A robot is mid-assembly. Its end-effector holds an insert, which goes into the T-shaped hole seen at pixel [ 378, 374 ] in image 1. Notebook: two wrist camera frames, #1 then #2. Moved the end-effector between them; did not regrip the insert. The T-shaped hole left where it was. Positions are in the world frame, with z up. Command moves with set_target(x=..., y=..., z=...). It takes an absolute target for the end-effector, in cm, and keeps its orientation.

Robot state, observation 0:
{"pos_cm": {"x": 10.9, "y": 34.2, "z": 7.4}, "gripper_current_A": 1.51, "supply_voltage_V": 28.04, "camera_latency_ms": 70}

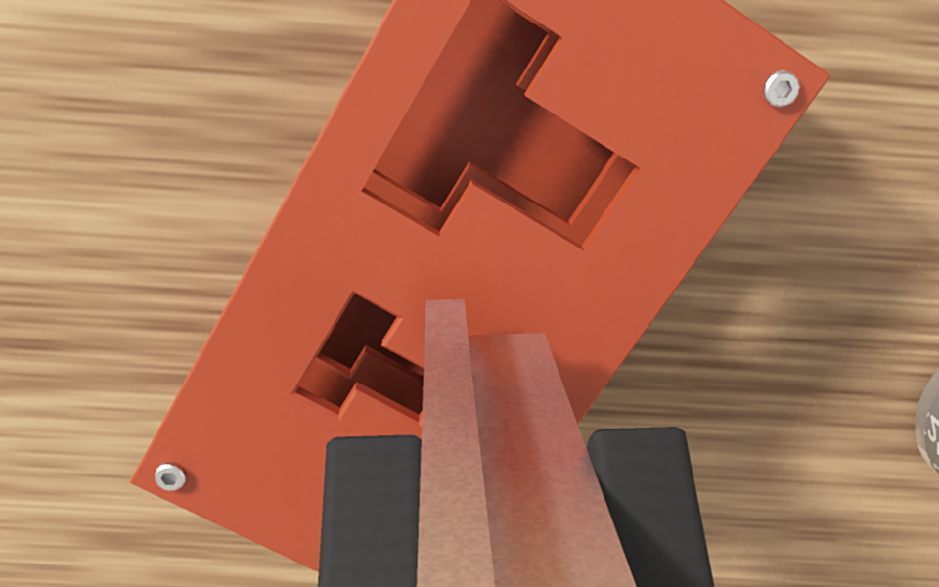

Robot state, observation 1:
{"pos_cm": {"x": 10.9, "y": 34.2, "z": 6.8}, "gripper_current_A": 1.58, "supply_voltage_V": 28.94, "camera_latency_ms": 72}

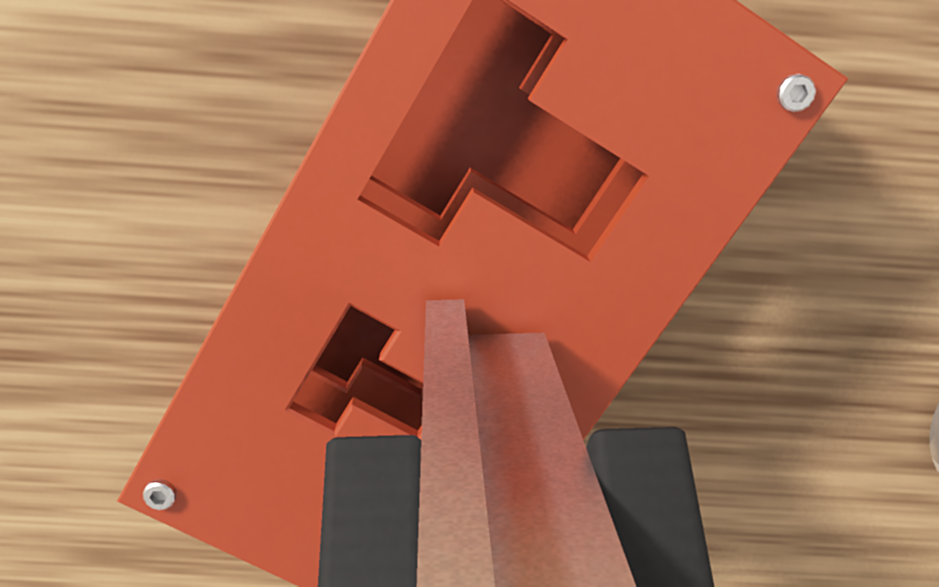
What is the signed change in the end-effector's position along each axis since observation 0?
{"x": 0.0, "y": 0.0, "z": -0.6}
